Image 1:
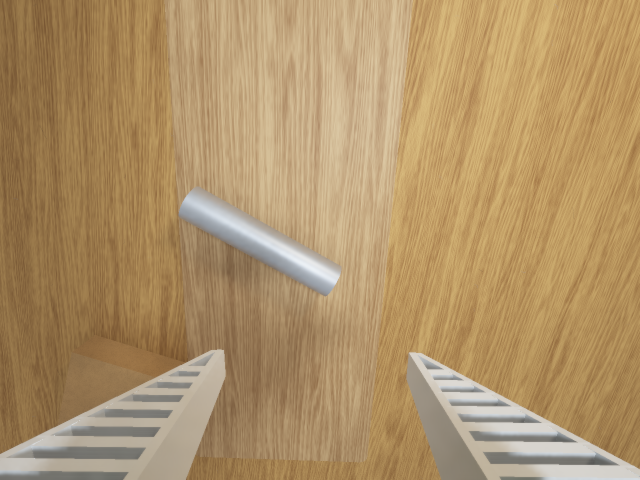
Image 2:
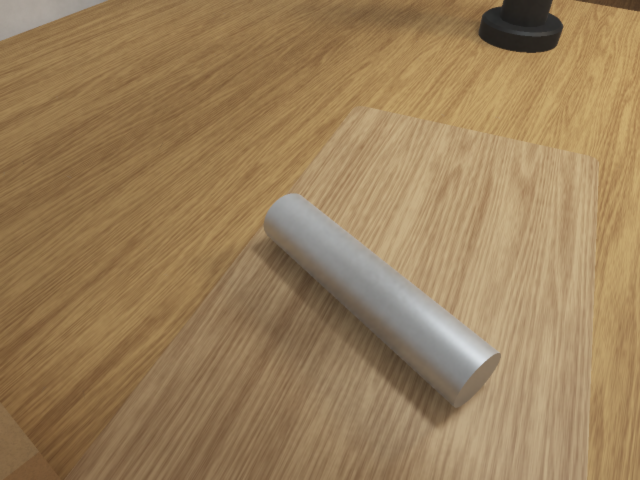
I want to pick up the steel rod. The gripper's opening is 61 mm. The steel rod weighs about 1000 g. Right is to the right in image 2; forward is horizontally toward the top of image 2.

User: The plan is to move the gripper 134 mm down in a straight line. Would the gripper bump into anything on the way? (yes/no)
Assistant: no
